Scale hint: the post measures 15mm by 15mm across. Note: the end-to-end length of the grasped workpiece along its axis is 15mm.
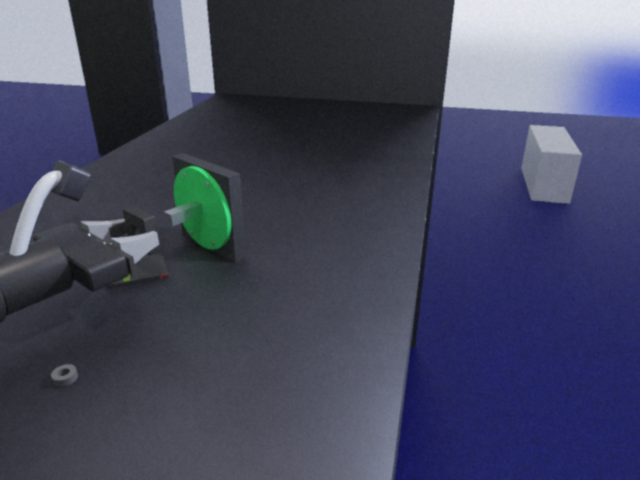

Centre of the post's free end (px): (168,218)
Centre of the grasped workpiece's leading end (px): (147,228)
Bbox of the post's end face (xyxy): [164, 211, 172, 226]
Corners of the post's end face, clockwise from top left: (164,211), (171,215), (172,226), (165,222)
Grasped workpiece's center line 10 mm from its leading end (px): (140,231)
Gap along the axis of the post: 31 mm
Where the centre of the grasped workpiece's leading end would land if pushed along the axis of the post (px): (169,220)
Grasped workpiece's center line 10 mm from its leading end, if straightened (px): (140,231)
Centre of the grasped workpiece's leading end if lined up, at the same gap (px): (146,227)
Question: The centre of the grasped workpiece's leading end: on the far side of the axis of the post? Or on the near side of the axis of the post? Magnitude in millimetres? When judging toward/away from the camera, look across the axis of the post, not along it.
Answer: Can't tell exactly from this view: probably between 4 mm to the near side and 7 mm to the far side. I'd look again from closer, or from another side.
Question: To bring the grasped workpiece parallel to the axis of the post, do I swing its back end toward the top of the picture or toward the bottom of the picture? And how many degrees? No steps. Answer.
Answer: Down, 0.1 deg
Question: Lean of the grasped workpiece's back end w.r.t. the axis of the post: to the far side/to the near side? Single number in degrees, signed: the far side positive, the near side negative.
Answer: 0.6
